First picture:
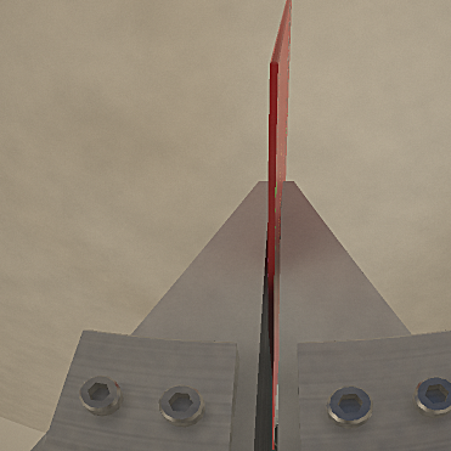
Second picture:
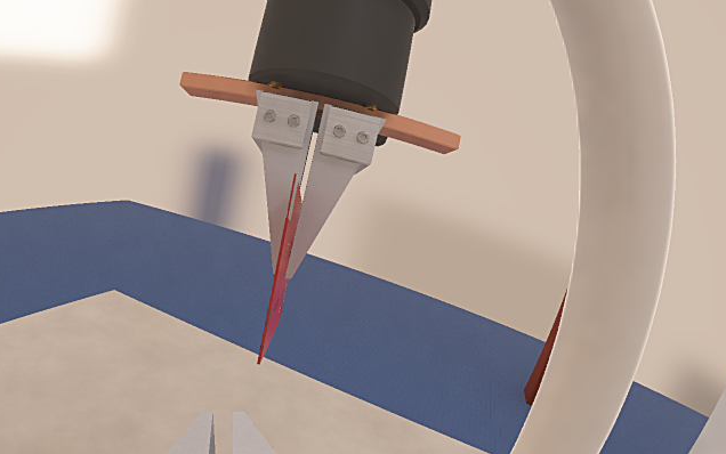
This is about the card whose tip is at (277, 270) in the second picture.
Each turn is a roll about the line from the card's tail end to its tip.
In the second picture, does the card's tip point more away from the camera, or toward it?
Toward
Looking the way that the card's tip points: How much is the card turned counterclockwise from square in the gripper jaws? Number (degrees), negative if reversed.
-2.2
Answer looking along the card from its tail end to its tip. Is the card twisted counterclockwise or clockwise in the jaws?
Clockwise
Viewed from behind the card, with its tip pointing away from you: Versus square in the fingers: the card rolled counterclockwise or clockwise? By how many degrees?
2.2° clockwise
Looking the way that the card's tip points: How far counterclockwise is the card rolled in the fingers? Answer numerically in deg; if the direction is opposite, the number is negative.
-2.2
